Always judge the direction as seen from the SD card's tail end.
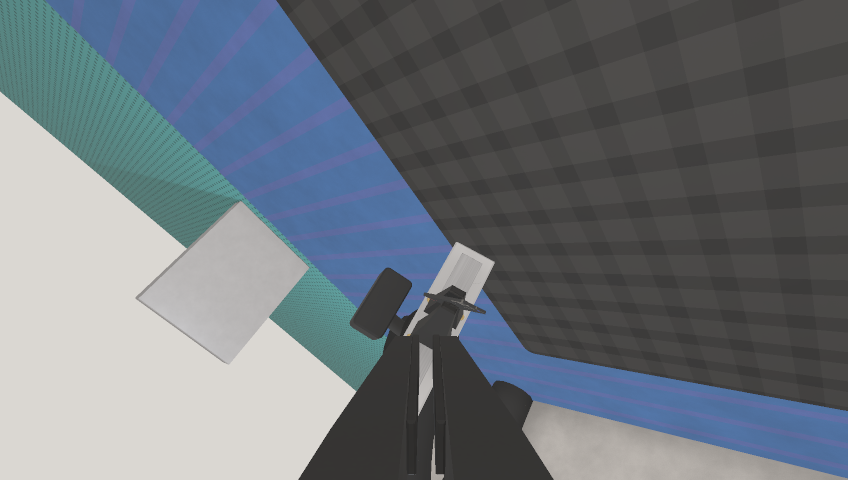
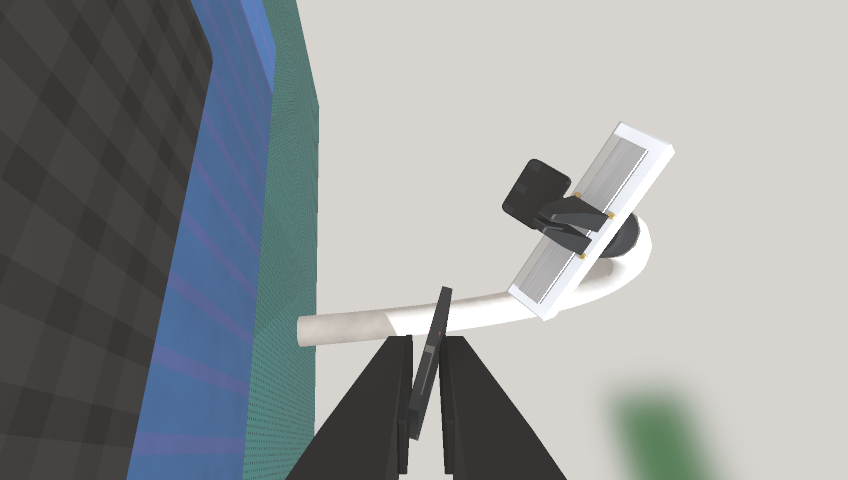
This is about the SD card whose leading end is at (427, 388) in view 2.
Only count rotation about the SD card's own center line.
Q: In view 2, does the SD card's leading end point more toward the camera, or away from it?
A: away

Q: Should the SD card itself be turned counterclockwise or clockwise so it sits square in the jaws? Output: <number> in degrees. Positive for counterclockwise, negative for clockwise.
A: 16

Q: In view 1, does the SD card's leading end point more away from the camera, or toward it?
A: toward
